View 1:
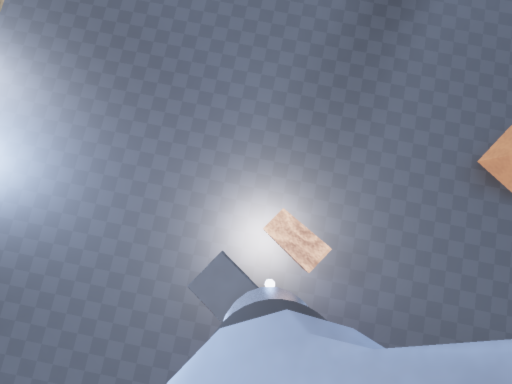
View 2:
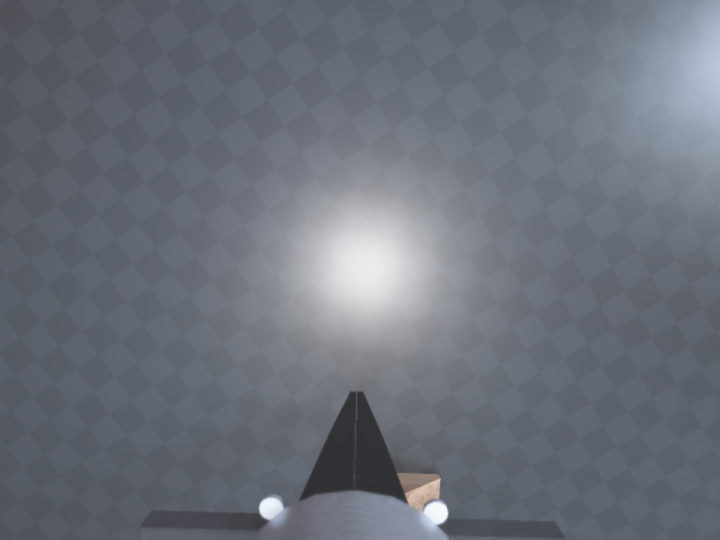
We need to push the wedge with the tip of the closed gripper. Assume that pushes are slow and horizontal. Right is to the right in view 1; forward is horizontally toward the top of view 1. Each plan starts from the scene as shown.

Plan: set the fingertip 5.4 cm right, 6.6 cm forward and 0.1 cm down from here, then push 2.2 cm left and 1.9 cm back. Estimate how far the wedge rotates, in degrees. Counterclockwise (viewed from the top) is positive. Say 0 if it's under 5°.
0

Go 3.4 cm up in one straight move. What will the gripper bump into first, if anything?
Nothing

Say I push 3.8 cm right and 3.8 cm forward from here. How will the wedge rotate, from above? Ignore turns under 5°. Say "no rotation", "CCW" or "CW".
CCW

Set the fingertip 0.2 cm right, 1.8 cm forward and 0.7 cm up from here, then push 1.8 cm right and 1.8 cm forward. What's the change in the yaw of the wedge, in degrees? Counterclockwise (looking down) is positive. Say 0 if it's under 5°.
0

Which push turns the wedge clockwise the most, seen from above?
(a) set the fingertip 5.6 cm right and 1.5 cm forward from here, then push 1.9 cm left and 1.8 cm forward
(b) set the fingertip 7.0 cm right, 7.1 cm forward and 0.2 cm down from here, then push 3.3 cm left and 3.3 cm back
(b)

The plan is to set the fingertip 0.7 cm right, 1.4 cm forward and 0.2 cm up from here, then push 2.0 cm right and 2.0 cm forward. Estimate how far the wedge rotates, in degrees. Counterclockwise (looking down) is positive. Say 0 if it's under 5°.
15
